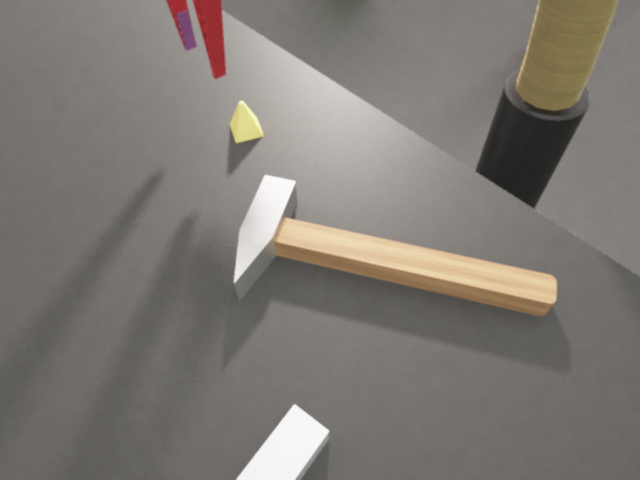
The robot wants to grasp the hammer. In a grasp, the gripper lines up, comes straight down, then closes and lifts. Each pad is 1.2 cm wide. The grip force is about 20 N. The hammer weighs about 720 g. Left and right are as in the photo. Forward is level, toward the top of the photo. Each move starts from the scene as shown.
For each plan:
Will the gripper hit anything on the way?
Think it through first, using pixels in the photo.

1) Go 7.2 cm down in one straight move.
Path of the gripper's tip: (204, 61) to (218, 116)
Height above the table: 6.8 cm to -0.4 cm
After 4.9 cm, a finger hits the pyramid at (234, 113).
Answer: Yes

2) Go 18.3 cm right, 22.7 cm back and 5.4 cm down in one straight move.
Path of the gripper's tip: (204, 61) to (400, 280)
Height above the table: 6.8 cm to 1.4 cm
After 25.3 cm, a finger hits the hammer at (385, 266).
Answer: Yes

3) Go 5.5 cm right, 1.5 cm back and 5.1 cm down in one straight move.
Path of the gripper's tip: (204, 61) to (263, 110)
Height above the table: 6.8 cm to 1.7 cm
Nothing is in the way.
Answer: No

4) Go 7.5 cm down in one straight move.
Path of the gripper's tip: (204, 61) to (219, 119)
Height above the table: 6.8 cm to -0.7 cm
After 5.0 cm, a finger hits the pyramid at (234, 114).
Answer: Yes
